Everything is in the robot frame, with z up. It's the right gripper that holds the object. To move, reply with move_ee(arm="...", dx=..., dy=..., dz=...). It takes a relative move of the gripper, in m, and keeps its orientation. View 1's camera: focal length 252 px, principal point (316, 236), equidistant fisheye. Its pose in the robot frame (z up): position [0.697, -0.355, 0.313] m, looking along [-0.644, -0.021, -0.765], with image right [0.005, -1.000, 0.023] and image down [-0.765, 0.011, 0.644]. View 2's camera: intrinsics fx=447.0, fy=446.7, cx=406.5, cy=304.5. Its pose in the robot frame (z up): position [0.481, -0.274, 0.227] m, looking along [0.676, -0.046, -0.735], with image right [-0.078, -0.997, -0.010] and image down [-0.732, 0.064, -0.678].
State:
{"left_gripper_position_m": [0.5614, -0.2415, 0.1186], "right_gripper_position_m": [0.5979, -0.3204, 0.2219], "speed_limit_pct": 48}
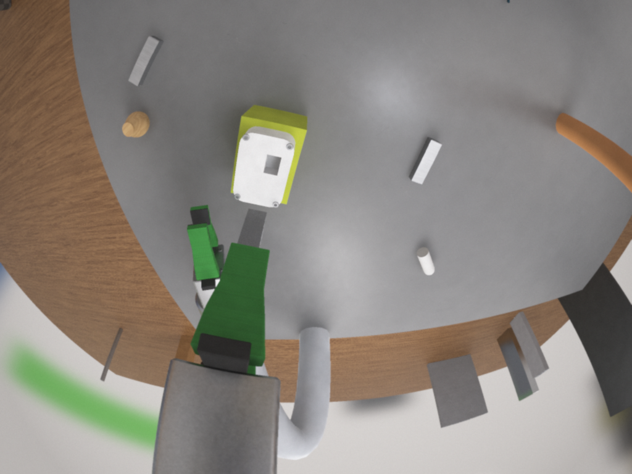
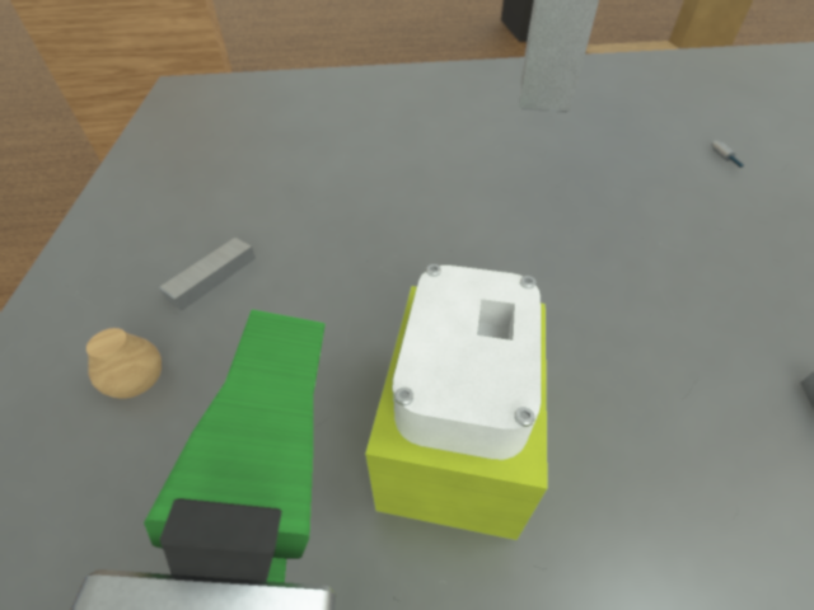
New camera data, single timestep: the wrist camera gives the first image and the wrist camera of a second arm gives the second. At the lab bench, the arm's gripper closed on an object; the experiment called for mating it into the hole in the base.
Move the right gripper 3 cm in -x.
move_ee(arm="right", dx=-0.0300, dy=0.0000, dz=0.0000)

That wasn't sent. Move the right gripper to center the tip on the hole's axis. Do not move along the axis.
move_ee(arm="right", dx=0.0008, dy=-0.0002, dz=0.0000)
